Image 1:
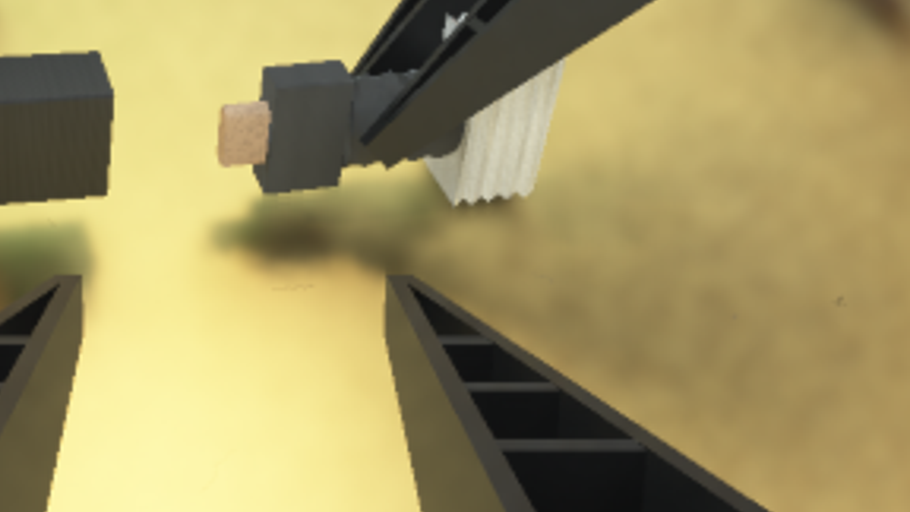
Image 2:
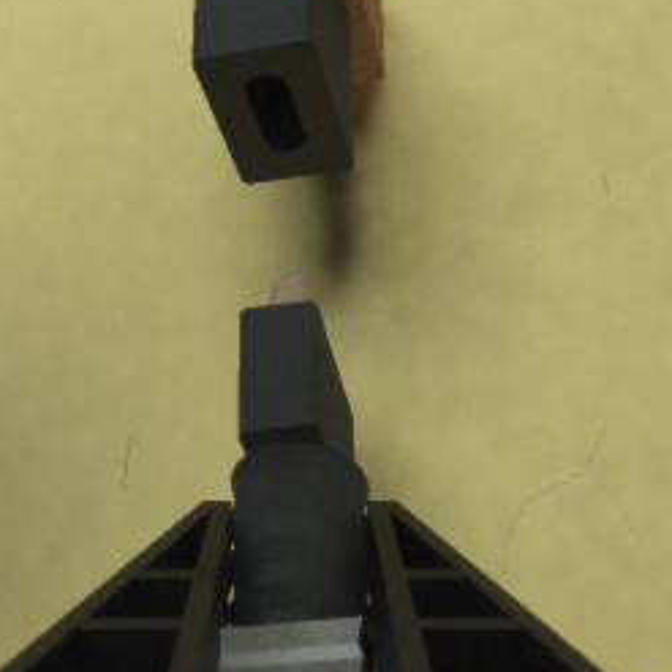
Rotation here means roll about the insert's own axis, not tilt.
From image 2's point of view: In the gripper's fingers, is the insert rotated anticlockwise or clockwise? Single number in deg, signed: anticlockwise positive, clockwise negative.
11
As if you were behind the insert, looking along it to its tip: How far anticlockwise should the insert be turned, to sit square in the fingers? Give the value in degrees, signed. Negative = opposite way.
-11
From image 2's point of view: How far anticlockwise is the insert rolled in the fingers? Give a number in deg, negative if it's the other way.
11
